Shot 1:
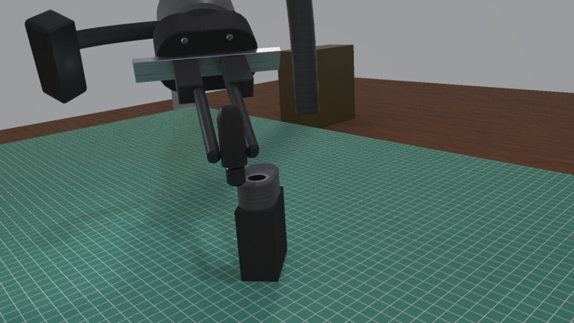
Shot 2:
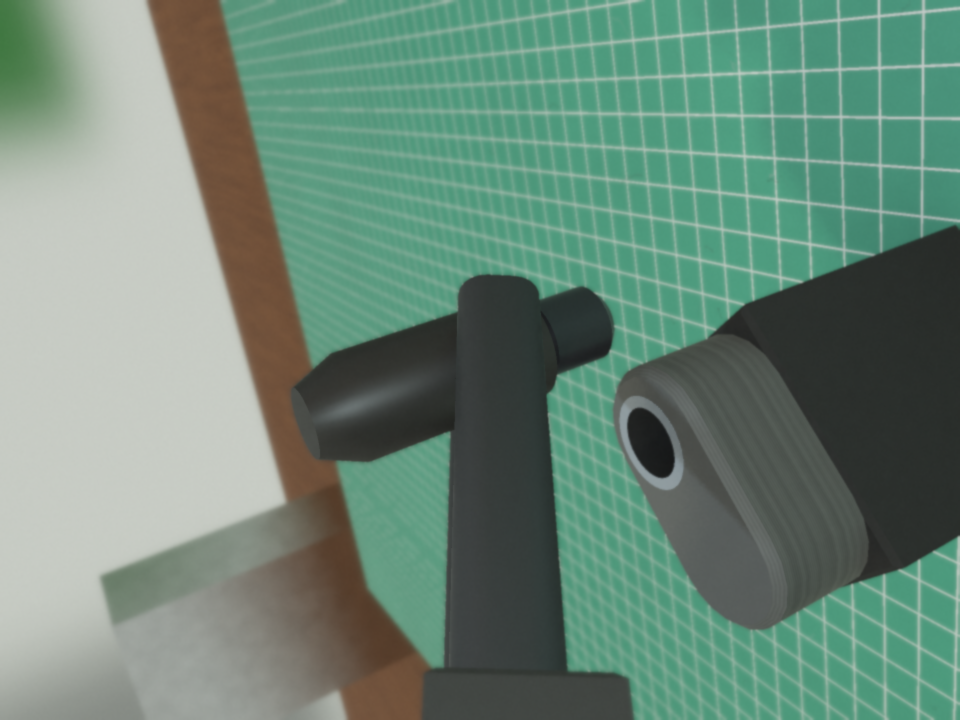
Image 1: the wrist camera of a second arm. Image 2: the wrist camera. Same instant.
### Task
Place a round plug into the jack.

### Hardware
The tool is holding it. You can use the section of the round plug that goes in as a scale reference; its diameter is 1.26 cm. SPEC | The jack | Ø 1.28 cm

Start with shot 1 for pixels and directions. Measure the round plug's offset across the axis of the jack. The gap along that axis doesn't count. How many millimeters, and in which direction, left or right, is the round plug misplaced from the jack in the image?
14.1 mm, left
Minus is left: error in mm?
-14.1 mm
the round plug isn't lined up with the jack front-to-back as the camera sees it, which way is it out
forward, toward the camera
